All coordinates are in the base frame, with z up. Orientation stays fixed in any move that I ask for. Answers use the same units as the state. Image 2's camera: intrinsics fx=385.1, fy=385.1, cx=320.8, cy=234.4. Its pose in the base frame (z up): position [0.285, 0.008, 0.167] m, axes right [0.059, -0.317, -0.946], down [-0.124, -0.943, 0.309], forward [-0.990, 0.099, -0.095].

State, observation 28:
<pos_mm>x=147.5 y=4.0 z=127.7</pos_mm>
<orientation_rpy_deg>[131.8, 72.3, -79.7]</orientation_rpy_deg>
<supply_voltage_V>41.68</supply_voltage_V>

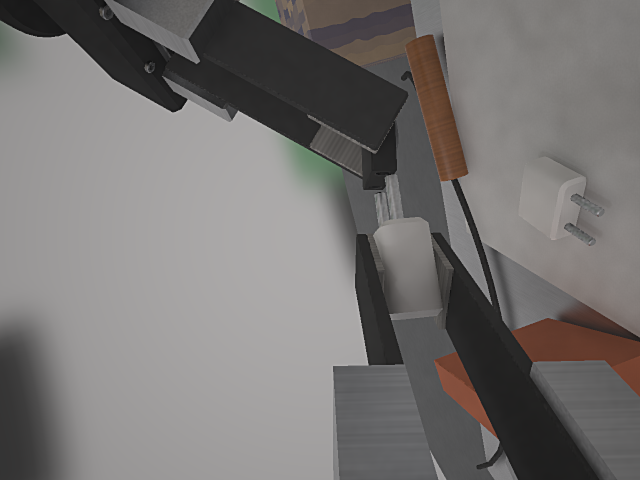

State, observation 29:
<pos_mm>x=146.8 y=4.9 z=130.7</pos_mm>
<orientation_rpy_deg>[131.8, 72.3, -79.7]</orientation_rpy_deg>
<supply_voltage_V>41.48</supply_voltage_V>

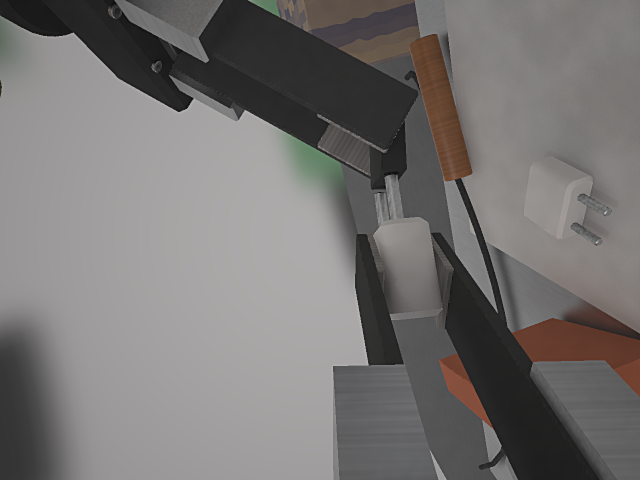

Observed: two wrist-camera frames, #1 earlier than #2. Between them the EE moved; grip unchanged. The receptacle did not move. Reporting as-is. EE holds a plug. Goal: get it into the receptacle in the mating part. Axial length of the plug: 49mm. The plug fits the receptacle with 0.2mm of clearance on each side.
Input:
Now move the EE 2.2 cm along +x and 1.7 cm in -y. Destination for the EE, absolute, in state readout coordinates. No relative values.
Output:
x=168.8 y=-12.1 z=130.7
